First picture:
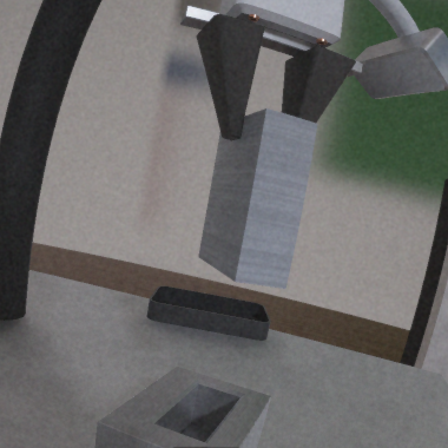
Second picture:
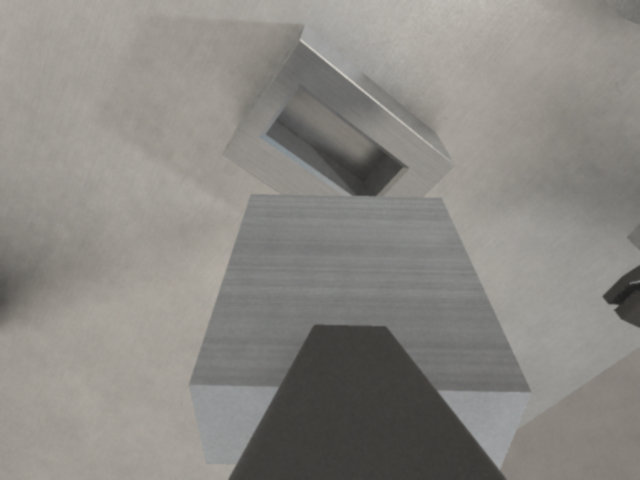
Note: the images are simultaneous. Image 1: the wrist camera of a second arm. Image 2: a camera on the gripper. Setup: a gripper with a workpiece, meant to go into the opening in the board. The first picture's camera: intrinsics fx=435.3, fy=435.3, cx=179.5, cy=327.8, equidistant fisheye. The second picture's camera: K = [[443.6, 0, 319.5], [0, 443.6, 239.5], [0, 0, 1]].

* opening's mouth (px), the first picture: (201, 406)
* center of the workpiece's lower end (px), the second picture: (344, 228)
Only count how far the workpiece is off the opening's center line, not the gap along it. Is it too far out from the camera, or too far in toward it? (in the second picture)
Too far in toward the camera, 3.3 mm.
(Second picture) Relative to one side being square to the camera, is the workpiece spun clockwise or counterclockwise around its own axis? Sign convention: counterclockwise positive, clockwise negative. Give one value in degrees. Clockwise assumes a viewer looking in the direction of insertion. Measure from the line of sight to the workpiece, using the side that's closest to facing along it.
-5
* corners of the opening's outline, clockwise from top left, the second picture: (298, 88), (403, 169), (367, 208), (264, 135)
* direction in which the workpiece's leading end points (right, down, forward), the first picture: [-0.16, 0.94, 0.29]
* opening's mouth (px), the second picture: (335, 152)
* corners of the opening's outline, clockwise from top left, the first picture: (153, 421), (199, 380), (241, 394), (204, 439)
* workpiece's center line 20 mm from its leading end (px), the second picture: (346, 266)
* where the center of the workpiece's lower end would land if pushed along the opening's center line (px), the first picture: (209, 408)
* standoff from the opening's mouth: 0.0721 m
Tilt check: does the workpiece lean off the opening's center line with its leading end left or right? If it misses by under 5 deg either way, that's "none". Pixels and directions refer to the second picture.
none
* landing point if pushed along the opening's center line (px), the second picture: (339, 145)
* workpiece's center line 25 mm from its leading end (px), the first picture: (247, 218)
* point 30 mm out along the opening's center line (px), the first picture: (212, 353)
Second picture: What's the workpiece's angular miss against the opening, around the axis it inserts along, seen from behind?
36 degrees counterclockwise
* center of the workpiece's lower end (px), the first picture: (237, 271)
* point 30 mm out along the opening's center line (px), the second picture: (336, 181)
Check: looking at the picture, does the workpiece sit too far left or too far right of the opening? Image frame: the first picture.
Too far right
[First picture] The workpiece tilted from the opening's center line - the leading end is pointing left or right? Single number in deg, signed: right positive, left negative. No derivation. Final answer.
0
